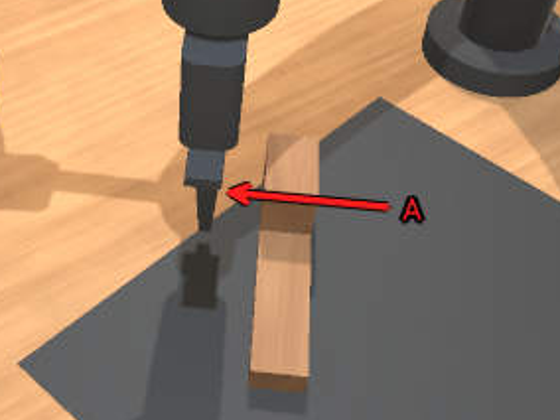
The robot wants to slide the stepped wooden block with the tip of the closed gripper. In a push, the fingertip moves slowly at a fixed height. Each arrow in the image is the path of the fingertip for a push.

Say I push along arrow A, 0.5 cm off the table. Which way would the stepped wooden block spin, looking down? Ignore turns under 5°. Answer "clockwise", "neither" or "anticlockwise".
anticlockwise
